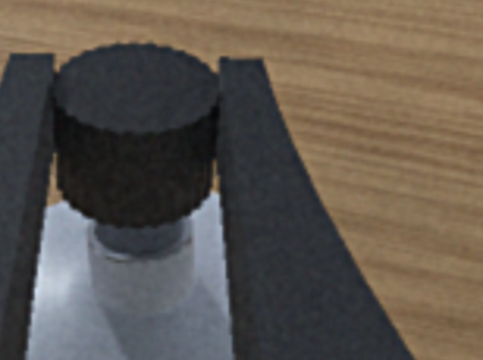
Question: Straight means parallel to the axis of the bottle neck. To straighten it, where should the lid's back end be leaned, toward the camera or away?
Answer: It should be leaned away from the camera.

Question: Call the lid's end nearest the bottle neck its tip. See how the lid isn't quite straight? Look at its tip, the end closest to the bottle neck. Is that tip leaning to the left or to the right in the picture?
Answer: Left
